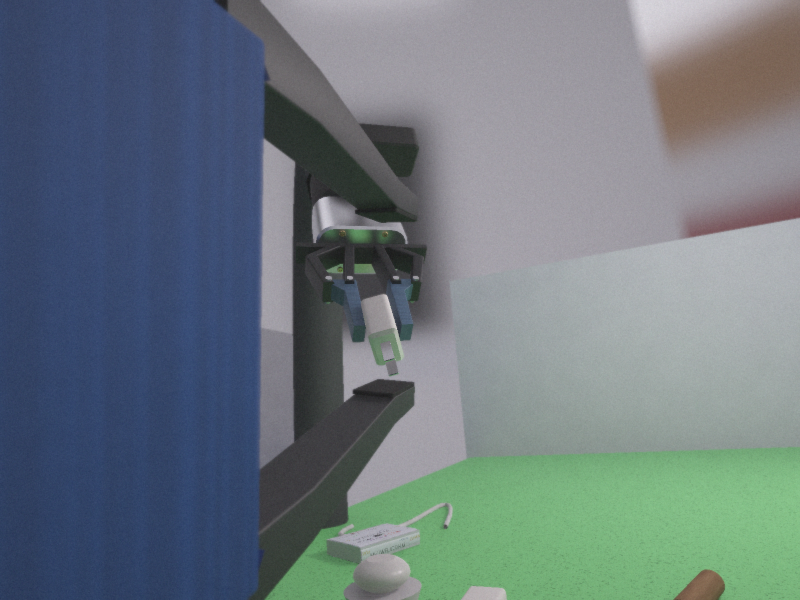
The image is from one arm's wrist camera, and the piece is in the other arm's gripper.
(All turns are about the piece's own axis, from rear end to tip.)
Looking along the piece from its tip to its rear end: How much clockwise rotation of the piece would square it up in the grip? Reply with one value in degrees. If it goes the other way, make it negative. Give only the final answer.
18

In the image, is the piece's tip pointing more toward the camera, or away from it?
toward

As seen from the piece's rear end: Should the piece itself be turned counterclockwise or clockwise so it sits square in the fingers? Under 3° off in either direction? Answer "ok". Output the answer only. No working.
counterclockwise
